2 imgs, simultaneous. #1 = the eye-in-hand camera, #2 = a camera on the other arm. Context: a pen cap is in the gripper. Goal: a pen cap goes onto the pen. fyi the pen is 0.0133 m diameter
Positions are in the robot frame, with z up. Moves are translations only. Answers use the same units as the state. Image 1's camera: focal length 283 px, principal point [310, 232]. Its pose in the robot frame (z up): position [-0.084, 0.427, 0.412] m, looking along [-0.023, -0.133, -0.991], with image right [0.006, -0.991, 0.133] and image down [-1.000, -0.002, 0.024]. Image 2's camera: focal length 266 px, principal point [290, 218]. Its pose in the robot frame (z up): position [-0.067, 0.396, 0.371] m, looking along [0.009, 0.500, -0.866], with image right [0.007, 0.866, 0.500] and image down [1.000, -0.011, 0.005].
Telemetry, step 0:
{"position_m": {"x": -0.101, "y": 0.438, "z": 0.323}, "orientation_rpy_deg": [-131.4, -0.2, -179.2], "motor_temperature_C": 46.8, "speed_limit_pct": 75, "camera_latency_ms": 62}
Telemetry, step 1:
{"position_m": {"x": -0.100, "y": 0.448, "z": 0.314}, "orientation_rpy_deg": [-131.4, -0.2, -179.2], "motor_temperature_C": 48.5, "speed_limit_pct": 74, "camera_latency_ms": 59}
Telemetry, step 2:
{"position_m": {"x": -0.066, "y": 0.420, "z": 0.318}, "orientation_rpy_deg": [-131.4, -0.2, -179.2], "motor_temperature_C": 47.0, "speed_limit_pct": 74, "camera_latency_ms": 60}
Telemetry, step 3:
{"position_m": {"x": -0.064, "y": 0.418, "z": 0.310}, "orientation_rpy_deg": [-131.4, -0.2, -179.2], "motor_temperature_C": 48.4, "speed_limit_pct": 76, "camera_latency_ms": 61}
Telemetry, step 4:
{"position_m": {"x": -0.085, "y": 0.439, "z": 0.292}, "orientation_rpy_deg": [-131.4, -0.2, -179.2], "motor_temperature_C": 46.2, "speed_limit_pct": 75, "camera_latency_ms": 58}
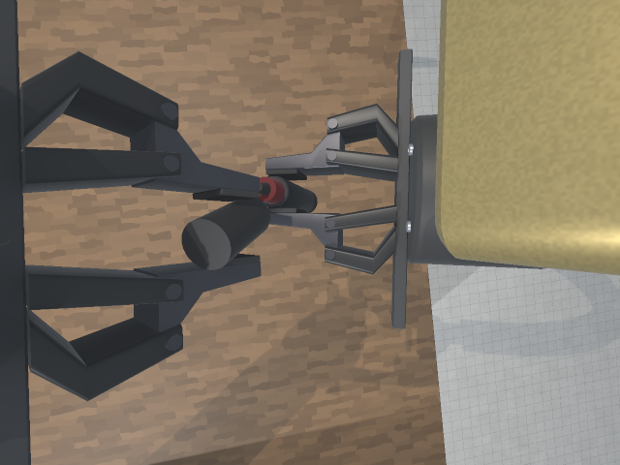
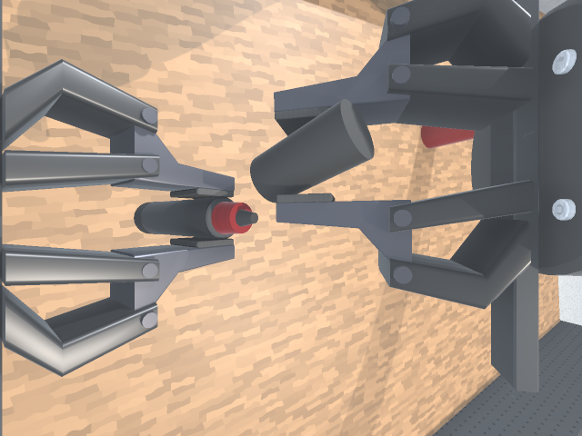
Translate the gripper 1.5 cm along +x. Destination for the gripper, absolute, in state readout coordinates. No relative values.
{"x": -0.070, "y": 0.439, "z": 0.292}
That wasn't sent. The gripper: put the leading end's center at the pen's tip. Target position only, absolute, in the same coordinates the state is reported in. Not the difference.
{"x": -0.071, "y": 0.436, "z": 0.285}
